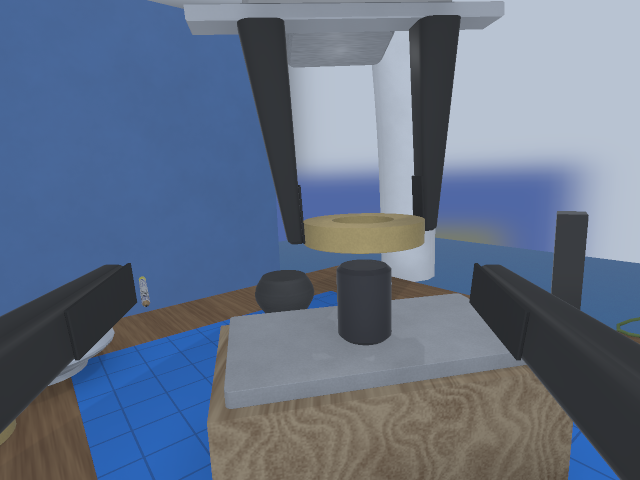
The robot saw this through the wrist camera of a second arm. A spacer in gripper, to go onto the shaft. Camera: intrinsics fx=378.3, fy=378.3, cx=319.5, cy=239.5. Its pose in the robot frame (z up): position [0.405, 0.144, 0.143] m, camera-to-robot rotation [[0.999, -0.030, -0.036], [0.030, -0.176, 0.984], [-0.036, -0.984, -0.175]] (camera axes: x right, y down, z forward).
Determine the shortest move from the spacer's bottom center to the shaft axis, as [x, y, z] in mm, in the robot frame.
[0.1, 0.8, 0.0]
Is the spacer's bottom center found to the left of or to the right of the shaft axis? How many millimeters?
0 mm
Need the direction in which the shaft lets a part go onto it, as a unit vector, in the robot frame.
[0.00, 0.00, -1.00]
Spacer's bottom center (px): (363, 241)
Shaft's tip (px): (363, 264)
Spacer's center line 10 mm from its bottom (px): (362, 219)
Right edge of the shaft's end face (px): (387, 264)
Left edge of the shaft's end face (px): (340, 264)
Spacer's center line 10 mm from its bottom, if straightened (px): (362, 219)
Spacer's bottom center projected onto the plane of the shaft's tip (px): (363, 265)
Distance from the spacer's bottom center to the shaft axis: 1 mm
